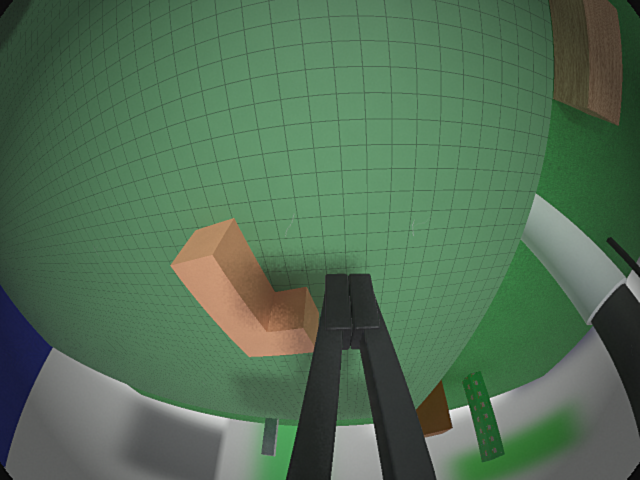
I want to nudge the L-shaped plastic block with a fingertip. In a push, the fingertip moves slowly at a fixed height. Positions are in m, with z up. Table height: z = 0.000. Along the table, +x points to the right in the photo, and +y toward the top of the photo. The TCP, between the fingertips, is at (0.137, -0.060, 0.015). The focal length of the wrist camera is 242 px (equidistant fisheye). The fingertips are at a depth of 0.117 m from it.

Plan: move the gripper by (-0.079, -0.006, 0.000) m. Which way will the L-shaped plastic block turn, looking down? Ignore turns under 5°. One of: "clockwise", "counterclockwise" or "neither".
counterclockwise

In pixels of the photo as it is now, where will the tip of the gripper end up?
(201, 287)

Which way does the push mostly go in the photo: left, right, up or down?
left

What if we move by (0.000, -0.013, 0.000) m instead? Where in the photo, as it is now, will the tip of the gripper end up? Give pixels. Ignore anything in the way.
(345, 303)

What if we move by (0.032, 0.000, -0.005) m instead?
(405, 278)

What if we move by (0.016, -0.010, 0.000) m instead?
(375, 299)
